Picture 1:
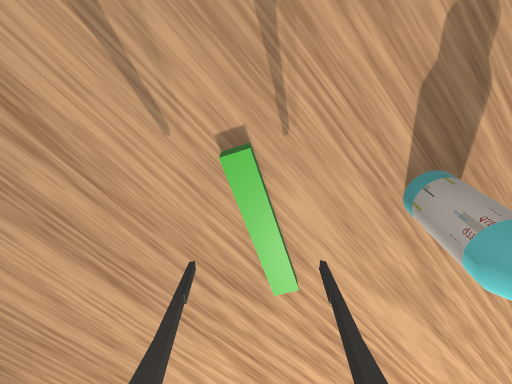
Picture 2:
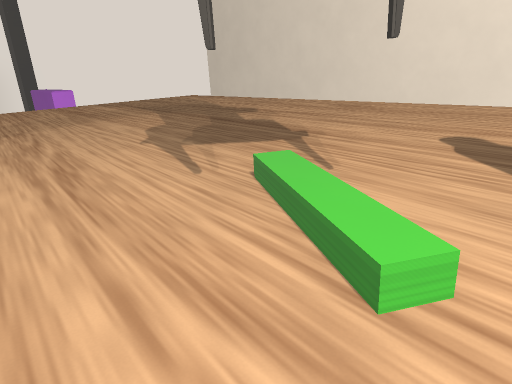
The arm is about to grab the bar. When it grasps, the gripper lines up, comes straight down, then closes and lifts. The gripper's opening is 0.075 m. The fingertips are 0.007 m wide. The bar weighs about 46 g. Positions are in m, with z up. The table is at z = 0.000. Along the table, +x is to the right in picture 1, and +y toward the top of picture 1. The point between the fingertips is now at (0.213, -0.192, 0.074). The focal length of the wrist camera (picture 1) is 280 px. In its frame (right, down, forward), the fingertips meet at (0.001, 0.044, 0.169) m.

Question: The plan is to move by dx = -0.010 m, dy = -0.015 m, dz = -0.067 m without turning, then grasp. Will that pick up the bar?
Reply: Yes
